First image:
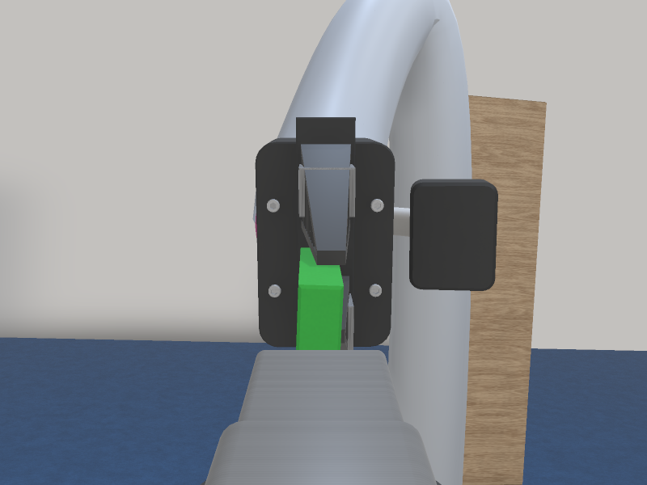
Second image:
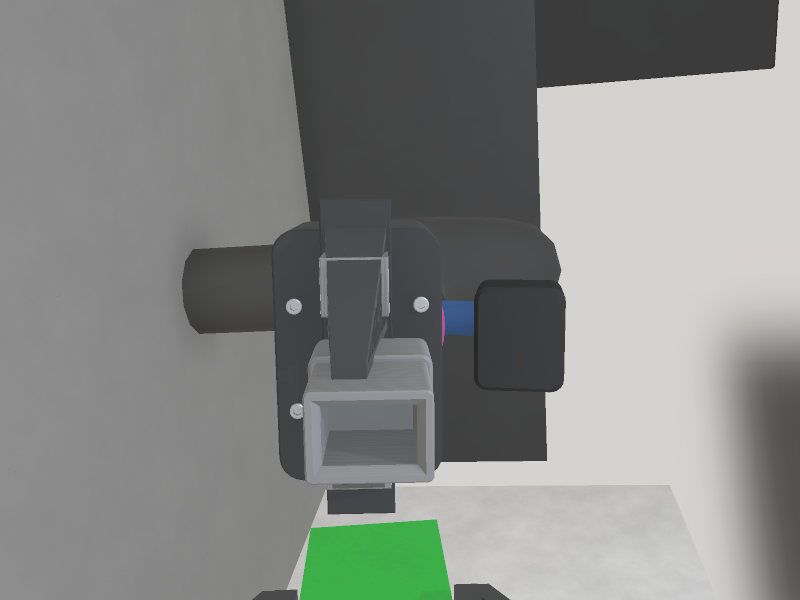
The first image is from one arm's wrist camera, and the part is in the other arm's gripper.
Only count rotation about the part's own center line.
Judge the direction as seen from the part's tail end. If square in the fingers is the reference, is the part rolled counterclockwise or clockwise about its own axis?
counterclockwise
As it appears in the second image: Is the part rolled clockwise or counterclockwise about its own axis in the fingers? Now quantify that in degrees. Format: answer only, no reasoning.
counterclockwise, 2°
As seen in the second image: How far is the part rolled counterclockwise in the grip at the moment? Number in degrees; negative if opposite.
2
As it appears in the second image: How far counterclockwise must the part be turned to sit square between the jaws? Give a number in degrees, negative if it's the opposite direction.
-2
